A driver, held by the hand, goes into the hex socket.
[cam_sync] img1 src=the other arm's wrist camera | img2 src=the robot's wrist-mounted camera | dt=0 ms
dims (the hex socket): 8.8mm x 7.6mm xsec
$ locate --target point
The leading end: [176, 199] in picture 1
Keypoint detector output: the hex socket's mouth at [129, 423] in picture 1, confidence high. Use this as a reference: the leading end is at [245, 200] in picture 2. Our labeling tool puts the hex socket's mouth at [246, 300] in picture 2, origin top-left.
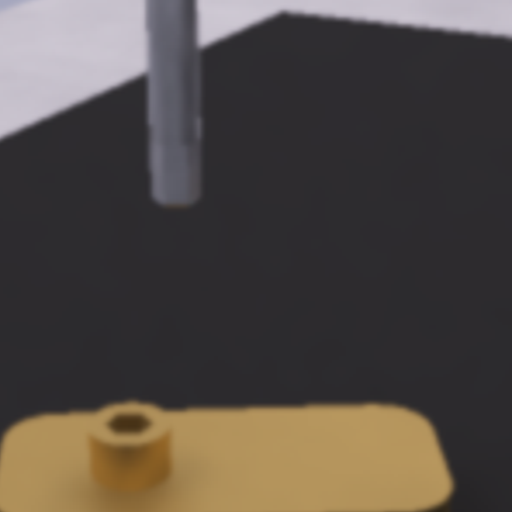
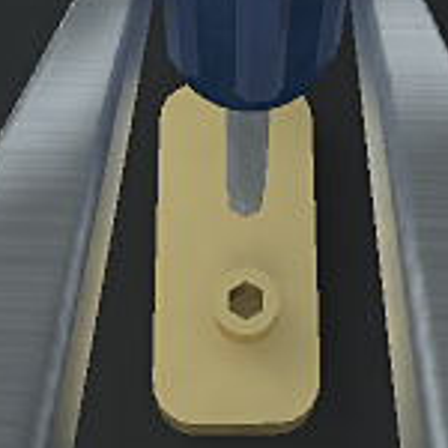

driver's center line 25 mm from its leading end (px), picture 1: [172, 40]
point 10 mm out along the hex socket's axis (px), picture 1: [126, 373]
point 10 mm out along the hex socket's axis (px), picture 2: [246, 288]
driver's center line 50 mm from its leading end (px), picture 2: [248, 105]
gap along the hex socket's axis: 41 mm
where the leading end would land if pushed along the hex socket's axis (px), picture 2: [243, 258]
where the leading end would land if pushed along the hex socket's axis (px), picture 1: [182, 420]

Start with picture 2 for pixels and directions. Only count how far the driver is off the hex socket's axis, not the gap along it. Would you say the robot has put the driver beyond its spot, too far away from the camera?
Yes

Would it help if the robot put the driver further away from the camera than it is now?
No

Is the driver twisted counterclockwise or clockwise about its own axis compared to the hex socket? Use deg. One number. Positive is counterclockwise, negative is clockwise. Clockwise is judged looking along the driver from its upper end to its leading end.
-2.2
